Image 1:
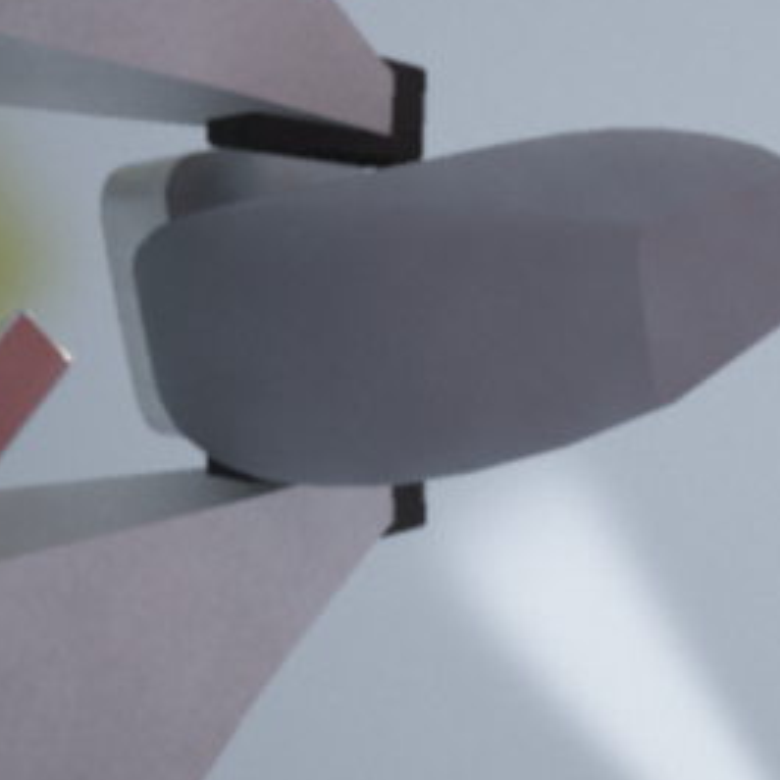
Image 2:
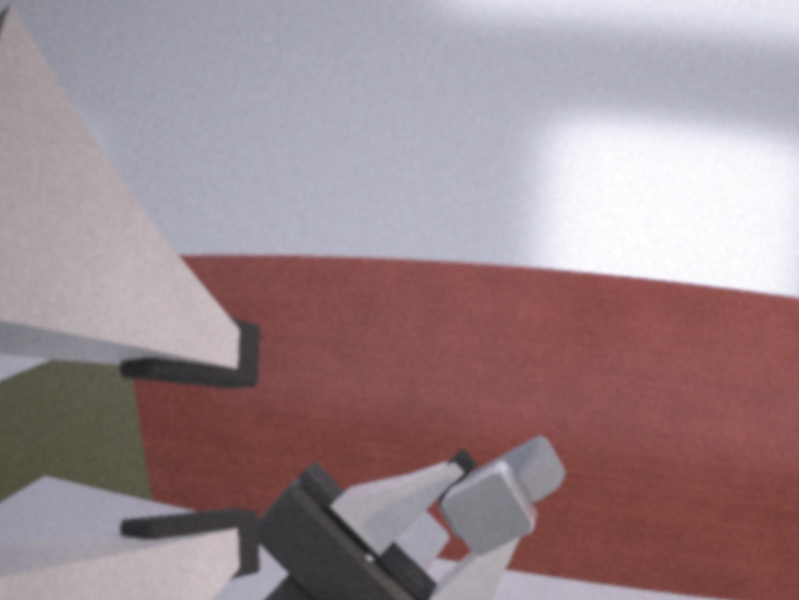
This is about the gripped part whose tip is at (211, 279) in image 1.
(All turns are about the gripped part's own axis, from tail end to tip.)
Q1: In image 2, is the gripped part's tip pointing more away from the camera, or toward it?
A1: toward

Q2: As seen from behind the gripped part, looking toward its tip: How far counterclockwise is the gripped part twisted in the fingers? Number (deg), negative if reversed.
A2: 14

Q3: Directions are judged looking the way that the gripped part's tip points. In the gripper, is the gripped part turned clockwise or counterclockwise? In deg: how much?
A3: 14° counterclockwise

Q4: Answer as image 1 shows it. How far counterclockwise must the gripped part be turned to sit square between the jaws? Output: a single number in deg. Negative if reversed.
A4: -14
